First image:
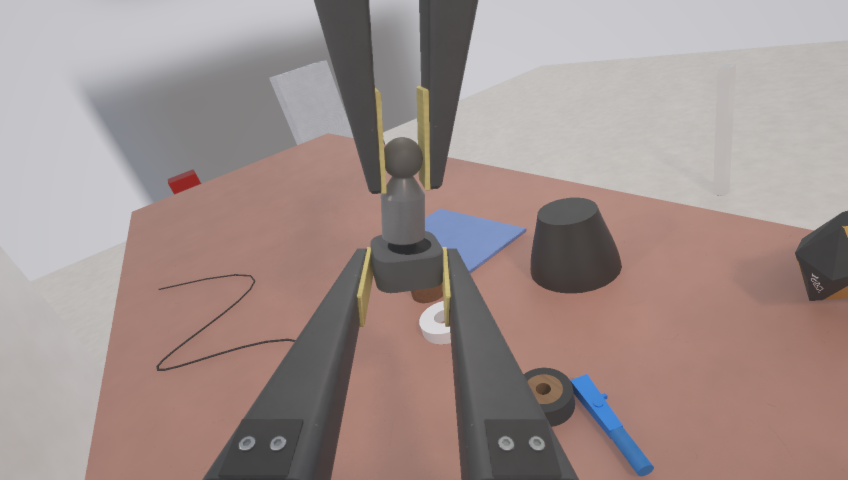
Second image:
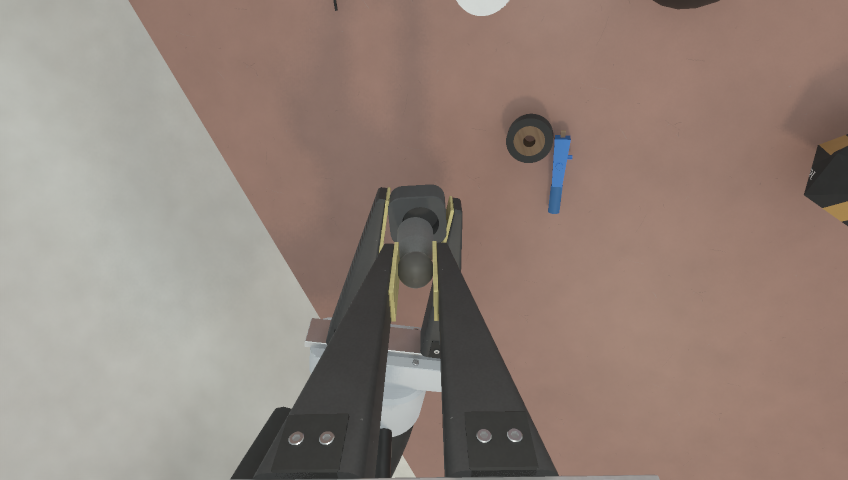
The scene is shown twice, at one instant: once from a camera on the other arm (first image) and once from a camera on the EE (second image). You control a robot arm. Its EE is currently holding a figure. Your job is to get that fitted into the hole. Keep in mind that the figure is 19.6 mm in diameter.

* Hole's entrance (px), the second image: (420, 223)
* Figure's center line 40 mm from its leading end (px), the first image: (402, 149)
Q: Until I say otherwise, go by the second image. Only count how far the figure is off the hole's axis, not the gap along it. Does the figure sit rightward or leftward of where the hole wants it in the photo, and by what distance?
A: Leftward, 2.8 mm
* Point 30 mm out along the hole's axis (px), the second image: (419, 252)
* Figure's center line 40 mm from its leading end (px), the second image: (415, 274)
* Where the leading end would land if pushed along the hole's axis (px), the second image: (415, 227)
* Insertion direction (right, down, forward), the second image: [0.01, -0.51, 0.86]
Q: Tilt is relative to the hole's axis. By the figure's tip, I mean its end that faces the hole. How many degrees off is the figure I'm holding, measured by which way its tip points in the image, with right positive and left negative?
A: -2°
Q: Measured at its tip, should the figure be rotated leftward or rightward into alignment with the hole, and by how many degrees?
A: Rightward, 2°
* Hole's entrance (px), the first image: (409, 245)
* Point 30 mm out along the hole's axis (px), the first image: (407, 183)
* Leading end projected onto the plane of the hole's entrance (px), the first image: (404, 247)
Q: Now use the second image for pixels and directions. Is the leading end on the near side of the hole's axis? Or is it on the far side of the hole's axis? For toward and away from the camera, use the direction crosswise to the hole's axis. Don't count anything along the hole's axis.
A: Far side
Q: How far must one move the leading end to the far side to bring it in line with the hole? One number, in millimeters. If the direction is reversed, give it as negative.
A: -2.5
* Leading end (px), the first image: (403, 236)
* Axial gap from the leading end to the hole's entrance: 5.7 mm
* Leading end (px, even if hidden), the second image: (415, 232)
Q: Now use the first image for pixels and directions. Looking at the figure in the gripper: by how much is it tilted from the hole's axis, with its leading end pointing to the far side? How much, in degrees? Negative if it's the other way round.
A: 0
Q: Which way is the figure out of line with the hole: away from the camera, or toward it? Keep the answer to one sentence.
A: It is out of line toward the camera.
